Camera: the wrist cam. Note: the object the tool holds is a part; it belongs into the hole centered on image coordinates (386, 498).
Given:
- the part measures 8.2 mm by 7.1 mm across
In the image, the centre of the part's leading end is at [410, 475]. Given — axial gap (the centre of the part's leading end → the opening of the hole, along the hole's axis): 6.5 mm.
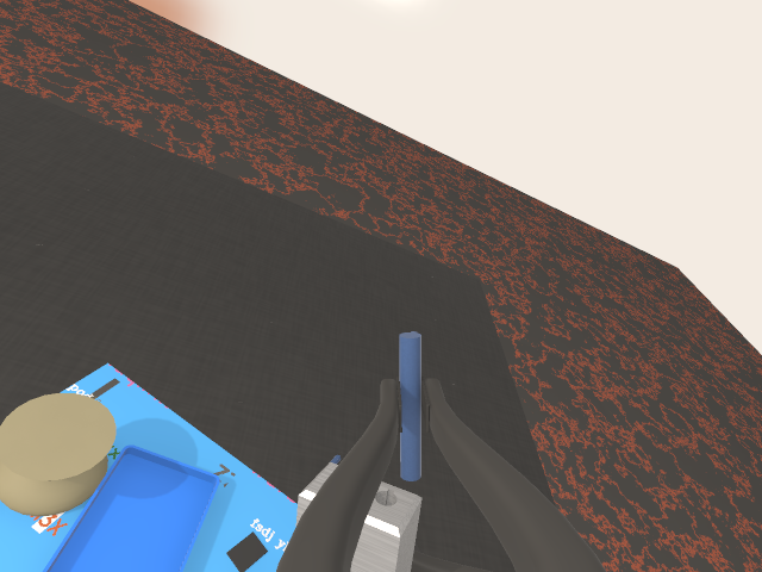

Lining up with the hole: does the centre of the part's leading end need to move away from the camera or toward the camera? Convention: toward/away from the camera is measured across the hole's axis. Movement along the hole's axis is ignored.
toward

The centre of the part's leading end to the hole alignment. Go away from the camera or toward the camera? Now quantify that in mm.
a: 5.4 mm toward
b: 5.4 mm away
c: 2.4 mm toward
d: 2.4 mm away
a

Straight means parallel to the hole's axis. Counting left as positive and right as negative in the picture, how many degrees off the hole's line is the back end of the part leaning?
8°

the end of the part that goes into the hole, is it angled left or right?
right

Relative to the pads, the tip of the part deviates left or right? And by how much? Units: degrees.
0°

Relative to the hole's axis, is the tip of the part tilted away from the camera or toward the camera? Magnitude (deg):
toward, 3°

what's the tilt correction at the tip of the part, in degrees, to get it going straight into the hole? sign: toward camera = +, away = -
-3°

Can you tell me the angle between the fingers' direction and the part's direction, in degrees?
90°

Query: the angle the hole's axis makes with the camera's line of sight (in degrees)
52°

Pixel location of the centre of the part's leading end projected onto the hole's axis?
[388, 481]

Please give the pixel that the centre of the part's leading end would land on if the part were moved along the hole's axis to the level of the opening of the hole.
[408, 491]
